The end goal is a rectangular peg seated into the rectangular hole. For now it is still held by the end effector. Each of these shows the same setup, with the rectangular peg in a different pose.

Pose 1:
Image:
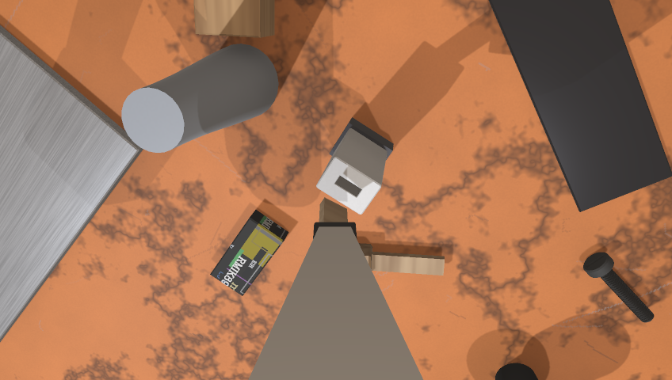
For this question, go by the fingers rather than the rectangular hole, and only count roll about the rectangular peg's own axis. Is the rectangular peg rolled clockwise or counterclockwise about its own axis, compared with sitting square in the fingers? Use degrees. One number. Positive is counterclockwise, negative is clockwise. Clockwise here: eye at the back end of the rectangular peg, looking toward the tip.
-31
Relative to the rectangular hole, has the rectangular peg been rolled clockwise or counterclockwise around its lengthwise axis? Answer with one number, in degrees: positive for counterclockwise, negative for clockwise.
0
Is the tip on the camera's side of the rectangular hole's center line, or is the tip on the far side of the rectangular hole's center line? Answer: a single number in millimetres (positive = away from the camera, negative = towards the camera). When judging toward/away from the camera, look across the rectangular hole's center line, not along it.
4.1
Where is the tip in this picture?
(333, 206)
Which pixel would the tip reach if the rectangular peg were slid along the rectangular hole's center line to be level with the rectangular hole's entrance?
(338, 195)
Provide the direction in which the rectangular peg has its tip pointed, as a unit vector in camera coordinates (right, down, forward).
[0.00, -0.46, 0.89]

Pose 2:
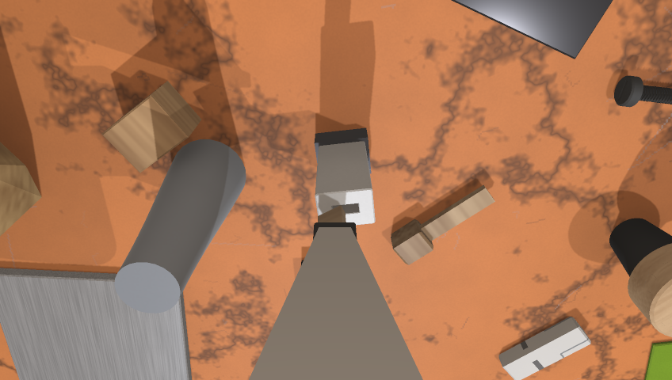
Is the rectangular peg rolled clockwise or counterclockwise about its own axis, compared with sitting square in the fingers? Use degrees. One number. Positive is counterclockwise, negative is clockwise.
27
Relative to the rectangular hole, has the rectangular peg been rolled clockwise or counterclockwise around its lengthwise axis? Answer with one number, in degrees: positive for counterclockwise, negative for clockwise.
21
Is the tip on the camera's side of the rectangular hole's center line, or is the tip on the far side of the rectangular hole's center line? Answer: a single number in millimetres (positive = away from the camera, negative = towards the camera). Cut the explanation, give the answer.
0.4
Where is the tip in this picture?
(331, 214)
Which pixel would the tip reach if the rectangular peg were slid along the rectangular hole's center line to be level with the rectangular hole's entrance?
(331, 210)
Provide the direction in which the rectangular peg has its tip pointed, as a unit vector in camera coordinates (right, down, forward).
[-0.03, -0.40, 0.92]

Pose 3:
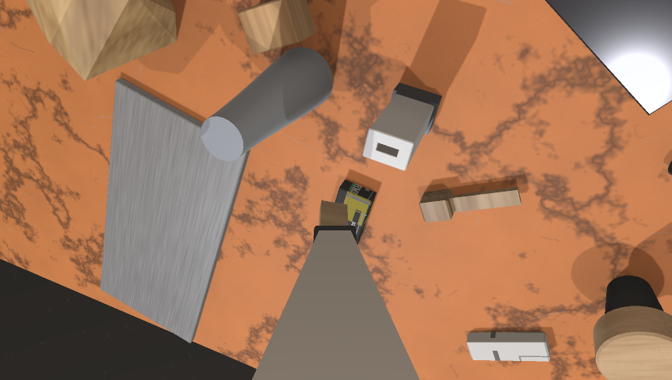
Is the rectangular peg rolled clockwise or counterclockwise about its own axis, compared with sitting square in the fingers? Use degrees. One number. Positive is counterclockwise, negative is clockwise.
-11
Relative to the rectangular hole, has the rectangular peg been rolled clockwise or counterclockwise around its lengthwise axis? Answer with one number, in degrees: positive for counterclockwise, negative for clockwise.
0
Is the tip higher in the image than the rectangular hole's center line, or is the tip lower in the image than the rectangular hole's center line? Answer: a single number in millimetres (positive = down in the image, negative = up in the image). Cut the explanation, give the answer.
-0.8
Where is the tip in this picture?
(333, 206)
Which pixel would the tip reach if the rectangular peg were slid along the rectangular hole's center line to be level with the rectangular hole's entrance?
(375, 146)
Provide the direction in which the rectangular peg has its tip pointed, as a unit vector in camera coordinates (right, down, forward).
[0.00, -0.46, 0.89]
